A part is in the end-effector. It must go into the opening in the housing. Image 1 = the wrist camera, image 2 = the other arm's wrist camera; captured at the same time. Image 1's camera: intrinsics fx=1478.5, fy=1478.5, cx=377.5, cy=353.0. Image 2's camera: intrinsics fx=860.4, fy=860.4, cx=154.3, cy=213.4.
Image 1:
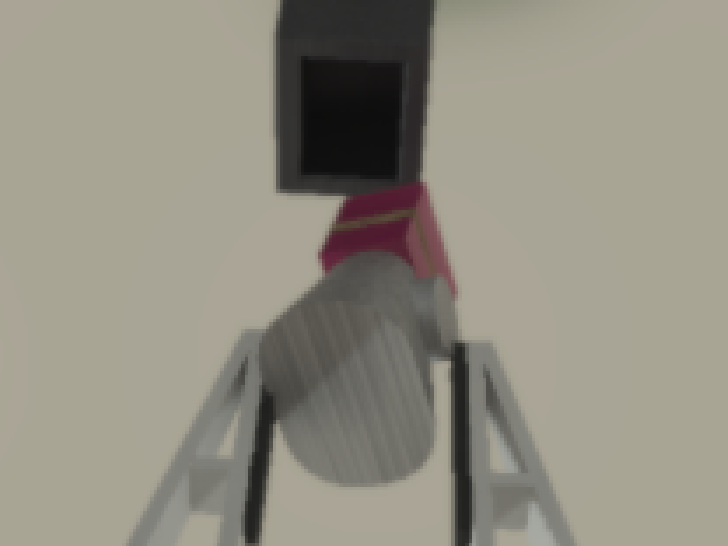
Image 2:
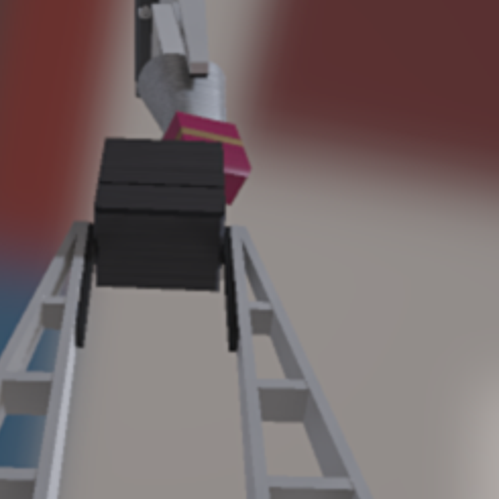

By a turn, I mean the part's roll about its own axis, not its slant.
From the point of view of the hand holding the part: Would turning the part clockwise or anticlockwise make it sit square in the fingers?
Clockwise

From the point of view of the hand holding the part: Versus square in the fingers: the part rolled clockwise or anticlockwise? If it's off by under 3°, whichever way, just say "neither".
Anticlockwise

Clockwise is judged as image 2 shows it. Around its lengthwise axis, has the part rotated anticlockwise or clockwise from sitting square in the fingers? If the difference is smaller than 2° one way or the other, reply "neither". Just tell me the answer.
Clockwise

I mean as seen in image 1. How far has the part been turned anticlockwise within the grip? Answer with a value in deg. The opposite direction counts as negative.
19
